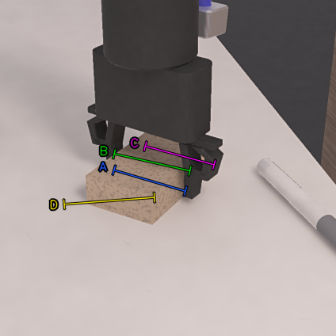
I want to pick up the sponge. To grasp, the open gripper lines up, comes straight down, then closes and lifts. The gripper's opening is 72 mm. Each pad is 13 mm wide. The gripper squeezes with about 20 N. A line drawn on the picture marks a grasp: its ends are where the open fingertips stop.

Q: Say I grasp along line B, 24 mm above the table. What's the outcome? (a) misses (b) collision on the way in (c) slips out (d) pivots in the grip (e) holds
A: e
